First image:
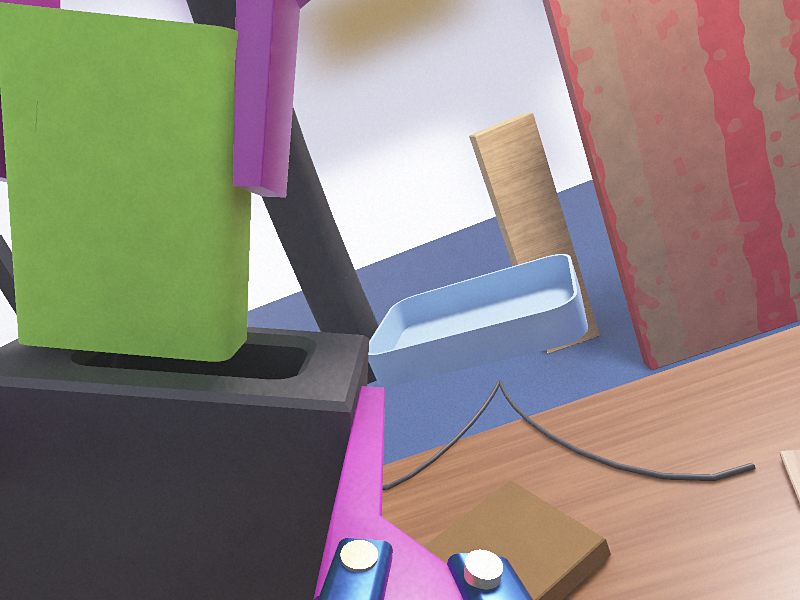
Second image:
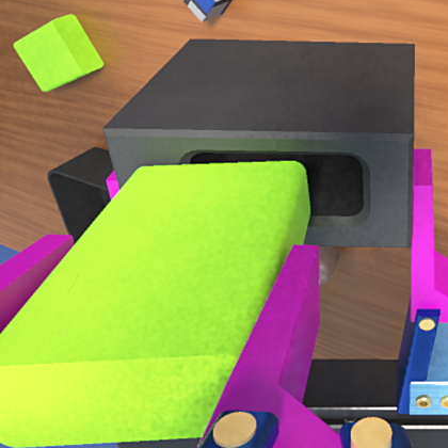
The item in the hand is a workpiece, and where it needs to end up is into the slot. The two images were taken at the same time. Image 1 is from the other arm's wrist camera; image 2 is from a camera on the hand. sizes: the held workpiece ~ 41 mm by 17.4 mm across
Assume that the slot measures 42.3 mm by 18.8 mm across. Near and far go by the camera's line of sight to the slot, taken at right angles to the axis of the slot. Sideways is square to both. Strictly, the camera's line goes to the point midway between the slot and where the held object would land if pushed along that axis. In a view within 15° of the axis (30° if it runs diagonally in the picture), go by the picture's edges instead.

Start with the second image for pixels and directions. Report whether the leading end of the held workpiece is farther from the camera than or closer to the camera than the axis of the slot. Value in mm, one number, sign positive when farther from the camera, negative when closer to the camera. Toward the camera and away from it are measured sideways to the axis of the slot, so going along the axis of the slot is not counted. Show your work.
The second image: leading end at (224, 194), slot at (276, 190)
The first image: leading end at (140, 339), slot at (201, 349)
Let g be the gap along the axis, d the offset away from the second image's camera, and s the offset to the right in the second image
s ≈ -11.1 mm
In the second image it looks 4.9 mm out along the axis: 0.61 g + 0.79 d + 0.05 s = 4.9
In the first image it looks 3.0 mm out along the axis: 0.92 g - 0.26 d - 0.28 s = 3.0
Solving: g = 1.5 mm, d = 5.7 mm
Answer: 5.7
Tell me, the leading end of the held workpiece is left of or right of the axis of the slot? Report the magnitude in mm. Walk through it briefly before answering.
Leading end at (224, 194), slot at (276, 190)
Gap along the axis ≈ 1.4 mm
Pushed straight in, it lands at (226, 191)
Its miss has a component of 46.2 px left
Scale that way ≈ 4.15 px/mm
Offset = 46.2 / 4.15 = 11.1 mm
Answer: left, 11.1 mm
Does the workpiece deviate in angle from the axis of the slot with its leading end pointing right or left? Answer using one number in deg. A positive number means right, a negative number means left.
0
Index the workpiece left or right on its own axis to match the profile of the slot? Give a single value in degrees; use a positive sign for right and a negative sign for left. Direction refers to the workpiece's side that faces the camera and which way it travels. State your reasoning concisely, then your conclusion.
Across its leading end, its midline runs from (139, 198) to (308, 191)
Matched to the slot, that would run from (138, 195) to (308, 194)
So it's rolled about 2° left
Answer: 2
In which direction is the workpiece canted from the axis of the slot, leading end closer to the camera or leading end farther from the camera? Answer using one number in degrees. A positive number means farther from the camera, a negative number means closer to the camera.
4
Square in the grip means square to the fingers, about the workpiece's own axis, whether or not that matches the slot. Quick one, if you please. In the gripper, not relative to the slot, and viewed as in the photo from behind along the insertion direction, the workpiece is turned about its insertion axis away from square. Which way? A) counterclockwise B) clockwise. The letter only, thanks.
A
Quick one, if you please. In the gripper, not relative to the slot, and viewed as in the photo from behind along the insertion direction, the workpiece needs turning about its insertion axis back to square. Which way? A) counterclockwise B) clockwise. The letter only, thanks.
B
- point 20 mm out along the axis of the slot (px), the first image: (196, 255)
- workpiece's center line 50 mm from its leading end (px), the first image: (136, 83)
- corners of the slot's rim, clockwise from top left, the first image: (73, 360), (124, 326), (311, 340), (291, 376)
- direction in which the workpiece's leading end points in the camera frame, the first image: [-0.10, 0.97, 0.23]
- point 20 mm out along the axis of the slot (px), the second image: (257, 243)
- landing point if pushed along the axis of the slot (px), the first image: (140, 346)
